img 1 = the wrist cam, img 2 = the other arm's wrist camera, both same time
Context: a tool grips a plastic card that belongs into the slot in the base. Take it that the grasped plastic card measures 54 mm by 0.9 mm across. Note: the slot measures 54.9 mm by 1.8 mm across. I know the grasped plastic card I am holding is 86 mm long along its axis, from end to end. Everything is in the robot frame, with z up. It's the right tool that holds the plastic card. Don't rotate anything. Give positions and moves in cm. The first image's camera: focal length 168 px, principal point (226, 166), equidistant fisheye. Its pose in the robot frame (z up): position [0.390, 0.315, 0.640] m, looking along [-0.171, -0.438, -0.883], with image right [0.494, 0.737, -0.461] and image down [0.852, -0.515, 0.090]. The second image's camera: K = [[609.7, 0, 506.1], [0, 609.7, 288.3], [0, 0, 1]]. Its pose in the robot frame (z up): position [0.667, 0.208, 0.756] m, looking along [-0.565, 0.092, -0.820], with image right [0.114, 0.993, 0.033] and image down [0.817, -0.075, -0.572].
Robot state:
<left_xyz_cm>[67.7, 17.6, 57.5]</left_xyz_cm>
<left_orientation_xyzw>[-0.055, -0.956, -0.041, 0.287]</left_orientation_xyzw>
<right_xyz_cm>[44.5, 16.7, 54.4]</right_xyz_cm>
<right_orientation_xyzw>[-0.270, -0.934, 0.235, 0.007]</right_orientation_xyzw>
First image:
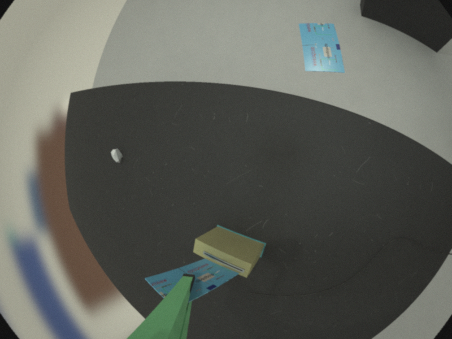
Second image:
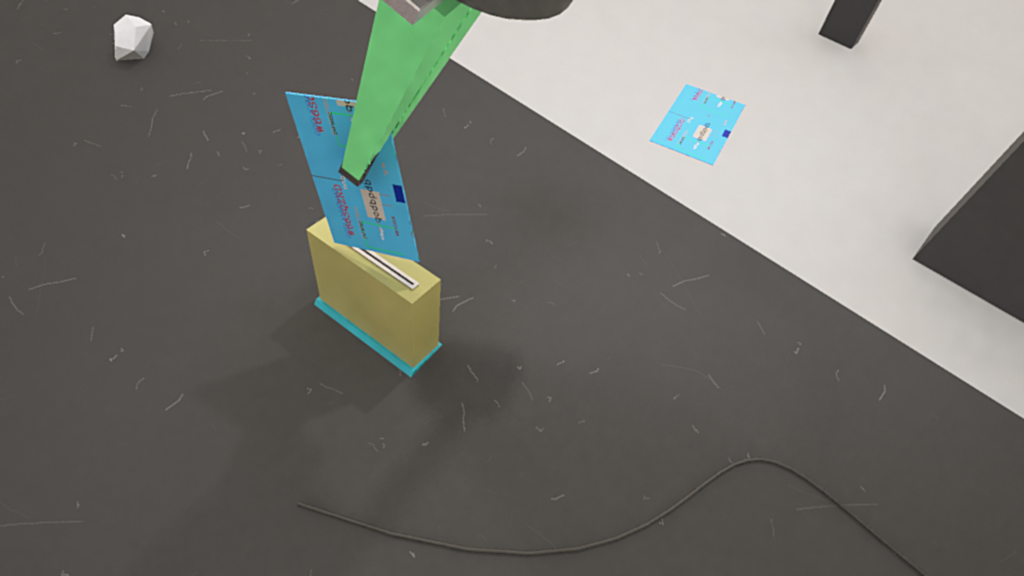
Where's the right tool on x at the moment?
44.5 cm
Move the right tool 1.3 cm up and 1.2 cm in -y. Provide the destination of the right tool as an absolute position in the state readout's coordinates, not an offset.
[44.5, 15.5, 55.7]
